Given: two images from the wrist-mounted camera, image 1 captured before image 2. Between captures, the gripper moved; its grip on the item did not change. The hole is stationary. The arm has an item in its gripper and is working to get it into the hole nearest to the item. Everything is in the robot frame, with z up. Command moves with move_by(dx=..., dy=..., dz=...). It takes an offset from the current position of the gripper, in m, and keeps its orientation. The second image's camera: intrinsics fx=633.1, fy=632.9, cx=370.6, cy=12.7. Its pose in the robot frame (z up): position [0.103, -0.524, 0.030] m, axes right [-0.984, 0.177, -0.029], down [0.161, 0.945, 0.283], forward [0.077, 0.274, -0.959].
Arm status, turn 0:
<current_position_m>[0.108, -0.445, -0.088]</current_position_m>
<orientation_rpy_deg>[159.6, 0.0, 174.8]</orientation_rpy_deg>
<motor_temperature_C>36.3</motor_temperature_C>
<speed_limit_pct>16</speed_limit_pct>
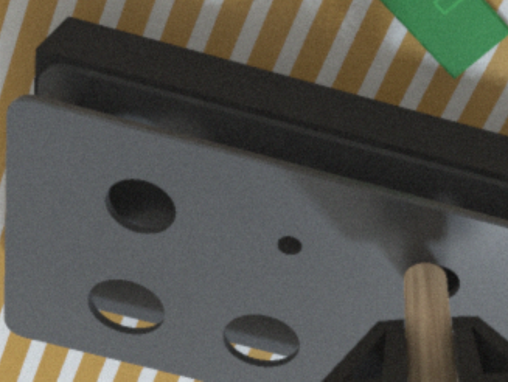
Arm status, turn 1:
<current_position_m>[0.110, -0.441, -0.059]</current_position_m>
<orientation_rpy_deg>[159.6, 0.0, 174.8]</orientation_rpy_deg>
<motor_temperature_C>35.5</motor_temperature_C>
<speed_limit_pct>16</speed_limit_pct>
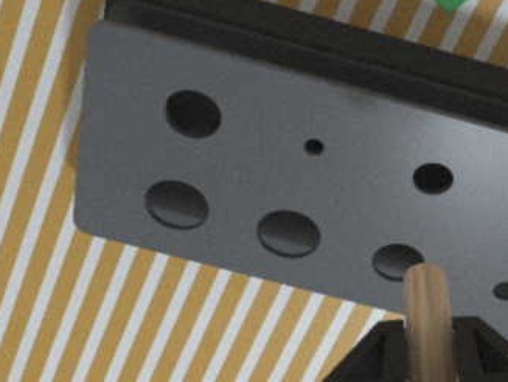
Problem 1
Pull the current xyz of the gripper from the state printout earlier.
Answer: [0.110, -0.441, -0.059]
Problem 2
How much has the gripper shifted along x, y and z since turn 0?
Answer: [0.002, 0.004, 0.029]
